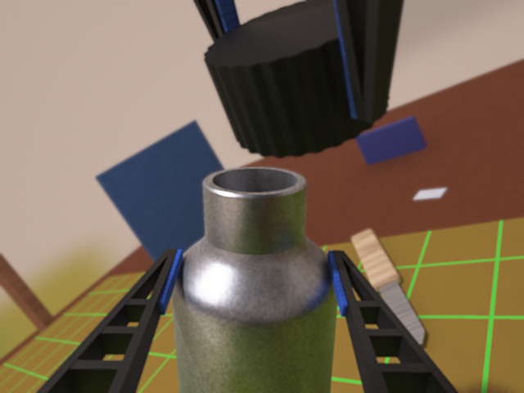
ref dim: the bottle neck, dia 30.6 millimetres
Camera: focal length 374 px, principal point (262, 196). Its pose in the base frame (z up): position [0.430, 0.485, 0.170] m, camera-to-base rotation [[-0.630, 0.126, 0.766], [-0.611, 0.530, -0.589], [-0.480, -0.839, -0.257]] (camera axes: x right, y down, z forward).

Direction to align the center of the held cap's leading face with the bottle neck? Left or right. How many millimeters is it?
13.5 mm left
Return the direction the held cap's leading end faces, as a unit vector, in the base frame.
[0.36, -0.13, -0.92]
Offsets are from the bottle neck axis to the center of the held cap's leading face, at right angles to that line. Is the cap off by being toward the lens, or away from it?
Toward the lens, 16.4 mm.
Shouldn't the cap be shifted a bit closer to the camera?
No
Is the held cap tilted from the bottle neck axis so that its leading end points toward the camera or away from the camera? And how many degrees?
20 deg away
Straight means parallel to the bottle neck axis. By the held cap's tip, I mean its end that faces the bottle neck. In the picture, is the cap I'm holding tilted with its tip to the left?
No
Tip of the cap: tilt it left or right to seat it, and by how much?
Left by 17°
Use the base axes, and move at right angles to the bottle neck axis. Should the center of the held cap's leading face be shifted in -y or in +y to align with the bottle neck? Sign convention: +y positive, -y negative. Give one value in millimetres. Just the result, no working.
-4.7
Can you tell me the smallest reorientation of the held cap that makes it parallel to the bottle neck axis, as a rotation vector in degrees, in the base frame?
[24, -1, 10]
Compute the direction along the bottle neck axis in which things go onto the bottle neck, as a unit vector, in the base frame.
[0.37, 0.31, -0.87]
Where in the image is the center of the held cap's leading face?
(308, 112)
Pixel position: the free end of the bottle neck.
(255, 179)
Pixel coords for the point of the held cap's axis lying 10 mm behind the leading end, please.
(298, 71)
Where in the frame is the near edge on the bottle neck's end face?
(251, 194)
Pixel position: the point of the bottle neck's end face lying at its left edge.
(205, 178)
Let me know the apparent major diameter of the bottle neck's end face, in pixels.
100
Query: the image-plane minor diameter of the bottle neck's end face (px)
28
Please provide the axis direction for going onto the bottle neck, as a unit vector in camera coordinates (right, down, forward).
[-0.01, 0.95, 0.32]
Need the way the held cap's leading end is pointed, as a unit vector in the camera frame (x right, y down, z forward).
[0.30, 0.75, 0.59]
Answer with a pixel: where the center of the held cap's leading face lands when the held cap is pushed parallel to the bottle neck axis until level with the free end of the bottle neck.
(304, 198)
